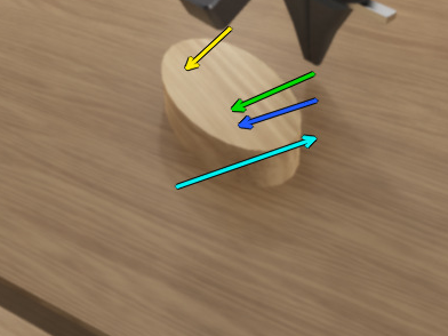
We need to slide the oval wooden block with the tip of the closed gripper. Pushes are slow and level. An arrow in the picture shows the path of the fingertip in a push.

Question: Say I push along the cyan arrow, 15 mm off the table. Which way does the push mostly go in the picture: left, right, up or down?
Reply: right

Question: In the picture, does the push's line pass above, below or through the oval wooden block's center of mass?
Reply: Below it

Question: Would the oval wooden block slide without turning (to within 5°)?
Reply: No.
